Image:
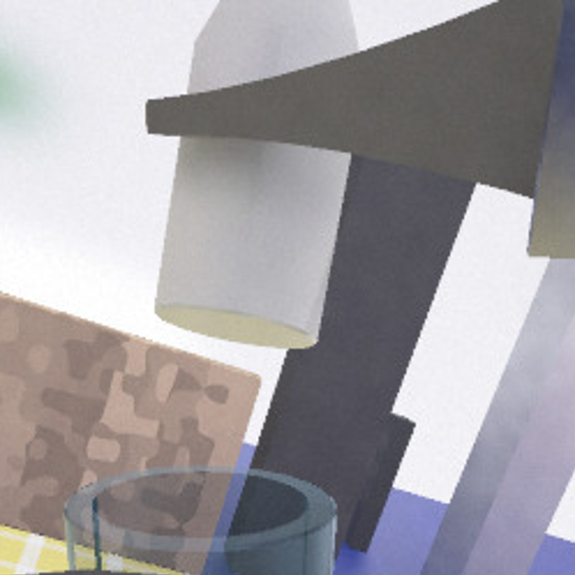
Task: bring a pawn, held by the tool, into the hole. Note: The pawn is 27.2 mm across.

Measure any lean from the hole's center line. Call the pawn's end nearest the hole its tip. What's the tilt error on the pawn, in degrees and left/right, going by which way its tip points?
10° left

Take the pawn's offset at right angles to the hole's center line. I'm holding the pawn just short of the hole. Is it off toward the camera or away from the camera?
It's off away from the camera.

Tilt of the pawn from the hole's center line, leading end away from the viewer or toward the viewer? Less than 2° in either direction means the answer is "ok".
toward

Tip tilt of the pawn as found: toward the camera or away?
As found, the tip is tilted 16° toward the camera.
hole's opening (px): (201, 500)
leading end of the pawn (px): (235, 329)
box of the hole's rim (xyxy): [92, 471, 307, 537]
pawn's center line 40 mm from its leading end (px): (279, 68)
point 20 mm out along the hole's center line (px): (199, 337)
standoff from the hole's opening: 15.8 mm
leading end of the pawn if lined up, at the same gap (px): (199, 374)
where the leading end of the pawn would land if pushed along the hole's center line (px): (234, 426)
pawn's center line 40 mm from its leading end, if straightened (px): (236, 39)
